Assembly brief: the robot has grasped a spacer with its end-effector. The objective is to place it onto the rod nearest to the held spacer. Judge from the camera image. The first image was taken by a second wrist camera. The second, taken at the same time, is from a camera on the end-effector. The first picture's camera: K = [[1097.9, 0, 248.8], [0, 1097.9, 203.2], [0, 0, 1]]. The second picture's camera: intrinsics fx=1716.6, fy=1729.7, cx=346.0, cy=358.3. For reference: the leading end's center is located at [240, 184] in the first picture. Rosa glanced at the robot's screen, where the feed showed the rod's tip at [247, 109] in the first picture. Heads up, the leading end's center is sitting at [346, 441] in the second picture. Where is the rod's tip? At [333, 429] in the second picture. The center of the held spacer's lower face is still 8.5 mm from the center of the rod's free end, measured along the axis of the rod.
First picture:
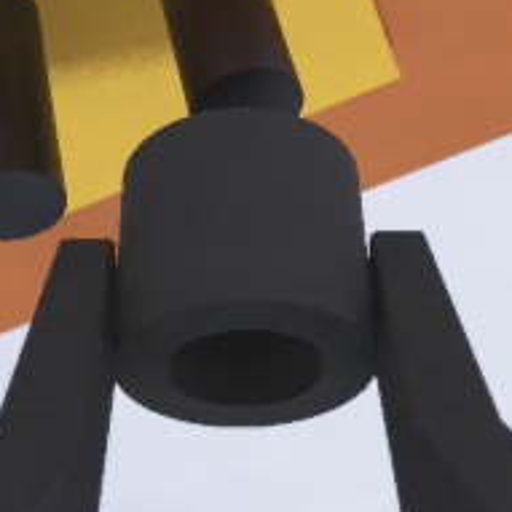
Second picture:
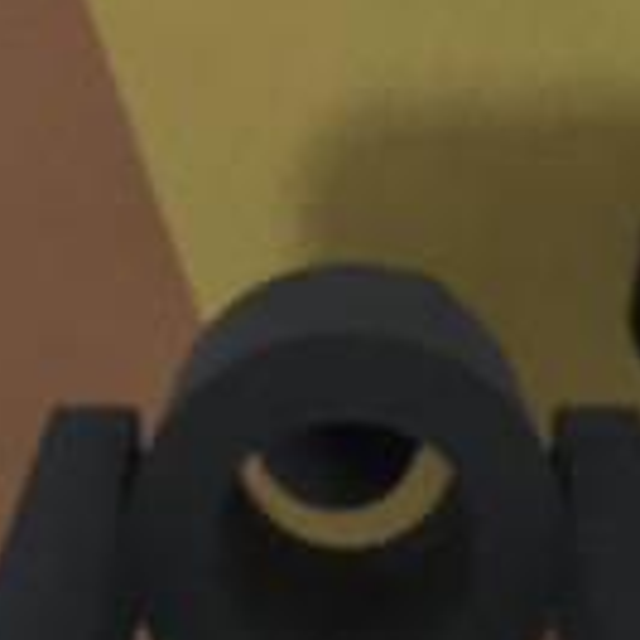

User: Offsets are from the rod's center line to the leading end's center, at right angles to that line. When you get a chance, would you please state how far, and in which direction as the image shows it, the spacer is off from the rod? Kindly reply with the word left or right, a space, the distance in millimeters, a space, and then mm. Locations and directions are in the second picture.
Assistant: right 2.6 mm
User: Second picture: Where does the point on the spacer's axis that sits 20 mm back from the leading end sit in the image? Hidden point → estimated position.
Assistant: [346, 540]
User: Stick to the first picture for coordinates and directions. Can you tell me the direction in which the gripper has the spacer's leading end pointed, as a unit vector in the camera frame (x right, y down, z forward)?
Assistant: [-0.02, -0.80, 0.60]
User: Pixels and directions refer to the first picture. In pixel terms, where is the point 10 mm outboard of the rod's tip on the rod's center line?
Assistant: [268, 181]
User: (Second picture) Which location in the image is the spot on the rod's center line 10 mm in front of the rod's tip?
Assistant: [304, 469]
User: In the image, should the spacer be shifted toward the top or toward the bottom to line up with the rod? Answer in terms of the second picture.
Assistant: Toward the bottom
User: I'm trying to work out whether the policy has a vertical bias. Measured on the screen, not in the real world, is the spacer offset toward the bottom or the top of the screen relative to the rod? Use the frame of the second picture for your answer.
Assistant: Top
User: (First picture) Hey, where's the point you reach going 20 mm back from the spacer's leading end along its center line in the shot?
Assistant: [245, 354]
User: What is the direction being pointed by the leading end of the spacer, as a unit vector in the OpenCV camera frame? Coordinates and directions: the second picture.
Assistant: [0.00, -0.23, 0.97]
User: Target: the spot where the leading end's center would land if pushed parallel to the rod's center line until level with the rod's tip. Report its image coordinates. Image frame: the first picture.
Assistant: [224, 123]
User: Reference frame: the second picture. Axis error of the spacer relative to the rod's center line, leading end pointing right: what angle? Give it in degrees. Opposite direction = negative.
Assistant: -11
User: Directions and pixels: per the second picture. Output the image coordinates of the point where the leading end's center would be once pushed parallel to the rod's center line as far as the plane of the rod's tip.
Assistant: [369, 409]
